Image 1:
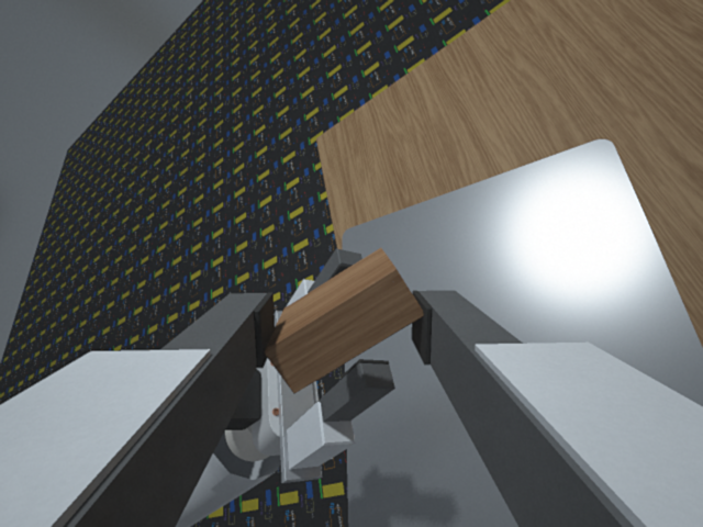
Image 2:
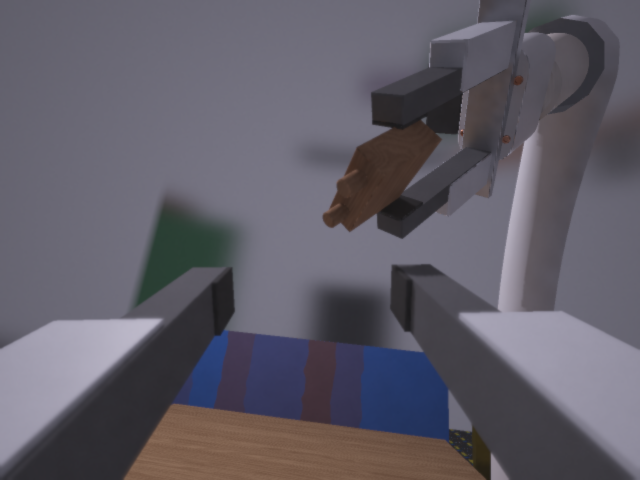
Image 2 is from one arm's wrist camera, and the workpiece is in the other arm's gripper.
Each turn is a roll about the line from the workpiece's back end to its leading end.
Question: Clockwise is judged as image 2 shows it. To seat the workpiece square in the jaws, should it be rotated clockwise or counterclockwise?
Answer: Counterclockwise
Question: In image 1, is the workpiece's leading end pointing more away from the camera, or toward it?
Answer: Away
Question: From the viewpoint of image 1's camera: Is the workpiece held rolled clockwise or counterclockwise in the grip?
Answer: Counterclockwise
